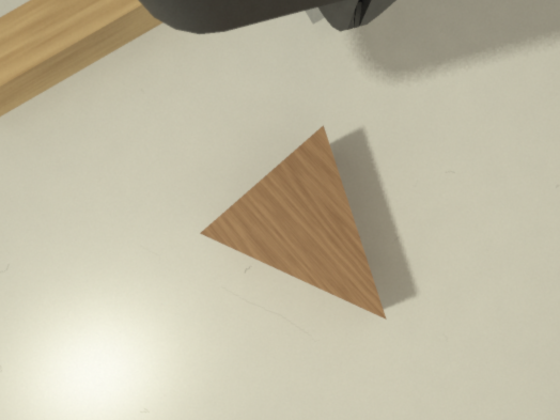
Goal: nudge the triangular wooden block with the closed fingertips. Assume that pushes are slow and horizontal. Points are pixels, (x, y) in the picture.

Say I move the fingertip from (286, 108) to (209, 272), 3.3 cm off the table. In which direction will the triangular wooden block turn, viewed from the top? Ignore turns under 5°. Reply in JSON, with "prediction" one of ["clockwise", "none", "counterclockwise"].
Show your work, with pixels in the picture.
In the picture, it goes mostly down.
The center of mass is at (304, 229).
The push's line passes left of the center of mass.
Pushing down, left of the center of mass, turns it counterclockwise.
Answer: {"prediction": "counterclockwise"}
